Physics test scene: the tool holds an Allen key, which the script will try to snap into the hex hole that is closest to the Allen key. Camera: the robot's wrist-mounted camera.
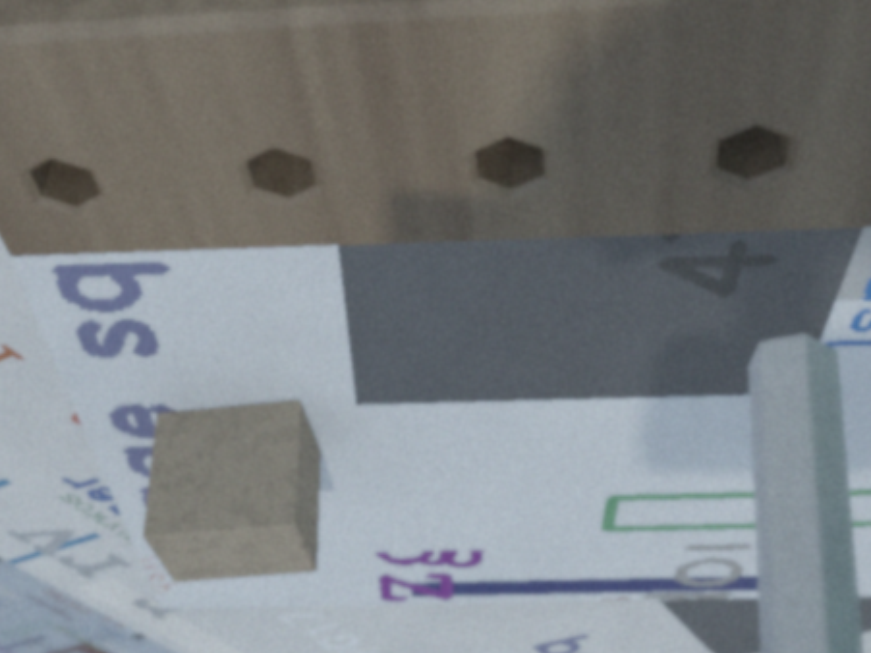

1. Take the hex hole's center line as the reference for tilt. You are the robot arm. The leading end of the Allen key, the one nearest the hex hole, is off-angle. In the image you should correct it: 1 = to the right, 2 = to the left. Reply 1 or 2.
2
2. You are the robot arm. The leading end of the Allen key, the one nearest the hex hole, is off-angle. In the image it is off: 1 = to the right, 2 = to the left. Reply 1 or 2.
1
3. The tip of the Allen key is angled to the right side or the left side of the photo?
It is angled to the right side.
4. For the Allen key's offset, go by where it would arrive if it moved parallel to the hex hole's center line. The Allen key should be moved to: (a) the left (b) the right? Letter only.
a
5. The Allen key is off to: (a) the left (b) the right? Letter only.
b
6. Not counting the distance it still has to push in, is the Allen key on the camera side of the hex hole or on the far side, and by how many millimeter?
On the camera side, 5.7 mm.
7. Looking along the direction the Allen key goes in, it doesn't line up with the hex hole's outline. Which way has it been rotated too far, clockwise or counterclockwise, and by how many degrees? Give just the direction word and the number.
clockwise 9
